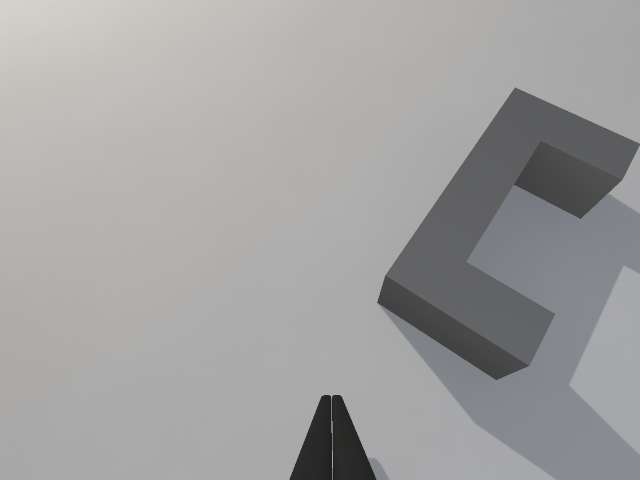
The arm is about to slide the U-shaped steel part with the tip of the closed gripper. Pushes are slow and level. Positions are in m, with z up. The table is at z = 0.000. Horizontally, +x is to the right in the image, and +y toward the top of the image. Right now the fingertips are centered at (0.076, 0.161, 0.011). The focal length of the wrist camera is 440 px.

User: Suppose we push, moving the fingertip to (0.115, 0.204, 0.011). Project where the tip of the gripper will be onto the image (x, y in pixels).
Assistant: (436, 272)

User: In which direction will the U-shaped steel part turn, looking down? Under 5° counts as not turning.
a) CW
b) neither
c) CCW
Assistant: b
